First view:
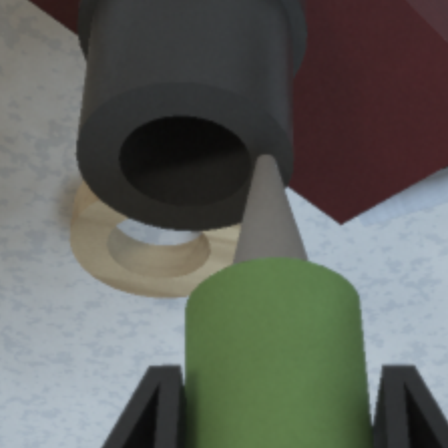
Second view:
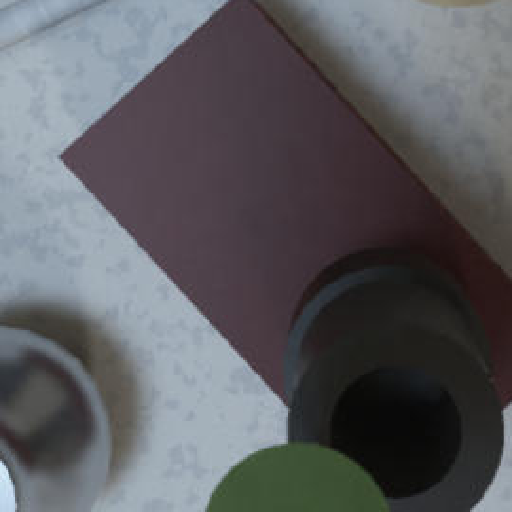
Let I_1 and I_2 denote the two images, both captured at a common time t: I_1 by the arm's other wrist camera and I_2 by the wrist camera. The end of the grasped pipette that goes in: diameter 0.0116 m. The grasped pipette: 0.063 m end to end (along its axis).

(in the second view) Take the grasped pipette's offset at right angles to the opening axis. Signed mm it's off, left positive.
10.6 mm
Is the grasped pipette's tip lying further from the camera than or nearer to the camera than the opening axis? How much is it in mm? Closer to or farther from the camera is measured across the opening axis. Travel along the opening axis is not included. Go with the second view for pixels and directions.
further, 1.7 mm
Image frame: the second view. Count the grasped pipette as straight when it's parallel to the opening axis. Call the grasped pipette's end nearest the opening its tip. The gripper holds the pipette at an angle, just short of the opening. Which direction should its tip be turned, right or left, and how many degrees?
Left, 2 degrees
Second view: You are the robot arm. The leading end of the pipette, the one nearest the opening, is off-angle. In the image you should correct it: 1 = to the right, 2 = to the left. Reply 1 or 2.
2
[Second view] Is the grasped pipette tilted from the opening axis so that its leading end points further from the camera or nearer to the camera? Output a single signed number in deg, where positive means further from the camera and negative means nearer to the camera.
1
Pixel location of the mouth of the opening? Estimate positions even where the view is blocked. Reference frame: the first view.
(185, 163)
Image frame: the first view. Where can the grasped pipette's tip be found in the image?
(265, 160)
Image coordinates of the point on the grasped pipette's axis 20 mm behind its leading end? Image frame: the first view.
(271, 289)
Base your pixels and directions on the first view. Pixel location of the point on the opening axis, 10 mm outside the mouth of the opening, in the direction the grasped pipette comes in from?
(181, 223)
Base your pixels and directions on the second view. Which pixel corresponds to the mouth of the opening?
(395, 432)
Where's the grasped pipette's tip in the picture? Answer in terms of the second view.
(314, 451)
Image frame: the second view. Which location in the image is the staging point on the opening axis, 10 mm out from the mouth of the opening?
(399, 465)
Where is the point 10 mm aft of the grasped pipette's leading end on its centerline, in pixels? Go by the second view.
(307, 485)
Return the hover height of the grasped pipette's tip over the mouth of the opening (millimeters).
1.4 mm
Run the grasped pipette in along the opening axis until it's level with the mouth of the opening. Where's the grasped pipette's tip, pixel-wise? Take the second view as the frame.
(314, 446)
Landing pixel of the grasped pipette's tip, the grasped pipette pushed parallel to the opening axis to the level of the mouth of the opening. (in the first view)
(265, 152)
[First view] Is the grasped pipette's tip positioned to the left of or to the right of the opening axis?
right
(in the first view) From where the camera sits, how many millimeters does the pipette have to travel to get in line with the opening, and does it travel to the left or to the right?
10.4 mm, to the left
